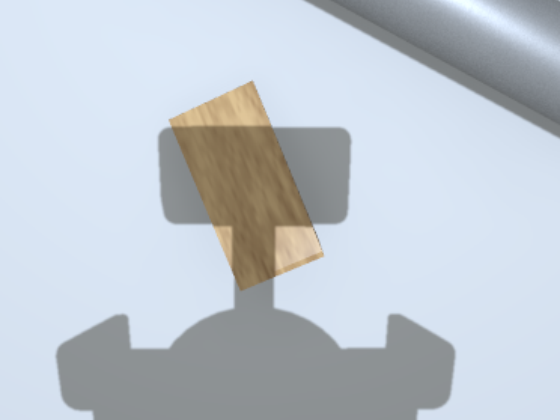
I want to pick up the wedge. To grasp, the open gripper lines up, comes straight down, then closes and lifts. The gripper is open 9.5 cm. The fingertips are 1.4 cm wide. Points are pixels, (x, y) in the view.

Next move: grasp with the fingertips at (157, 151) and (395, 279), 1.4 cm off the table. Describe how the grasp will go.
It slips out of the fingers as they lift.
